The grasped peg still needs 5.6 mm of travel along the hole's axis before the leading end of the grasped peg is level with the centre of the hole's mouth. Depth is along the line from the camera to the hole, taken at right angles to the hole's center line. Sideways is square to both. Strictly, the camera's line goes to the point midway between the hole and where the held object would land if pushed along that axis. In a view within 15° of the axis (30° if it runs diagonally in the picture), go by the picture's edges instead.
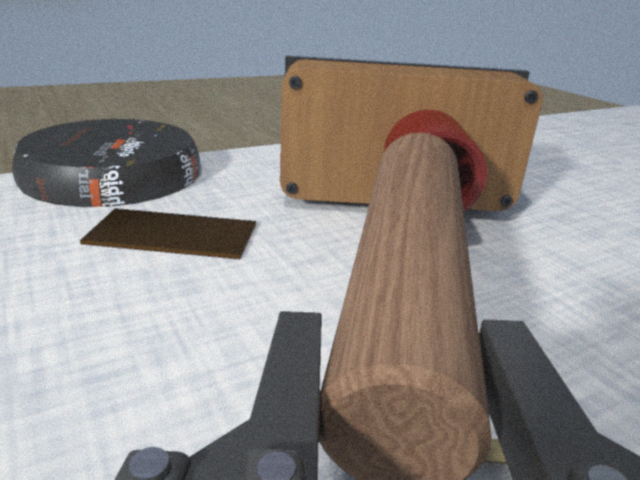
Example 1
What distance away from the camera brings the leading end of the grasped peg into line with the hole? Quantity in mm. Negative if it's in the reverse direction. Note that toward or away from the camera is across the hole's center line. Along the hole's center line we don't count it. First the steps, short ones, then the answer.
Tip at [418, 168], hole at [439, 178]
Gap along the axis ≈ 5.6 mm
Pushed straight in, it lands at [415, 163]
Its miss has a component of 23.6 px closer to the camera
Scale that way ≈ 2.52 px/mm
Offset = 23.6 / 2.52 = 9.4 mm
Answer: 9.4
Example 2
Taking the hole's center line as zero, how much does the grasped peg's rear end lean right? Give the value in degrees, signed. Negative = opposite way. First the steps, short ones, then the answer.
Tip at [418, 168]
50 mm back along its center line: [413, 230]
If it were straight, that would be at [445, 230]
The difference has a component of 28.0 px left
At about 3.75 px/mm, that's 28.0 / 3.75 = 7.5 mm
Its rear end leans asin(7.5 / 50) = 9° that way, so its tip points right
Answer: -9
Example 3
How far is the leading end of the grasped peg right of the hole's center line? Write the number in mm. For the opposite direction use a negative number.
-5.2
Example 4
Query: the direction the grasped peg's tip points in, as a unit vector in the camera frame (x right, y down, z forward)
[0.19, -0.45, 0.87]
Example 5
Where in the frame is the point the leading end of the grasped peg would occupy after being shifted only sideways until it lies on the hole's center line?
[442, 183]
